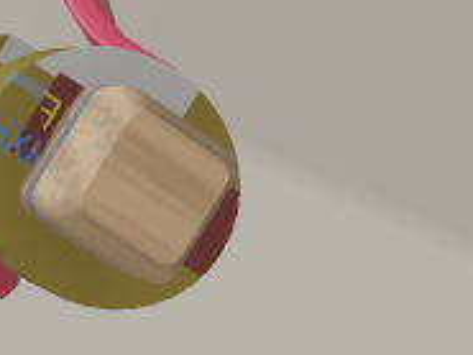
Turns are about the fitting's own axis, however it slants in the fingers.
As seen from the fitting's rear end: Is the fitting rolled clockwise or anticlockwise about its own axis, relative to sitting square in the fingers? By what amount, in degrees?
Clockwise, 16 deg
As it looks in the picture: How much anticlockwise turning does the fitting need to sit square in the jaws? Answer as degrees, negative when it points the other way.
-16
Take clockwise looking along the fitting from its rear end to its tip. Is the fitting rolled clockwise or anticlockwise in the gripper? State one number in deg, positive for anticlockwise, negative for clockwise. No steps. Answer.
-16
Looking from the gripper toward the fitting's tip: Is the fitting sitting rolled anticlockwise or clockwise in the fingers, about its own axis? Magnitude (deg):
Clockwise, 16 deg
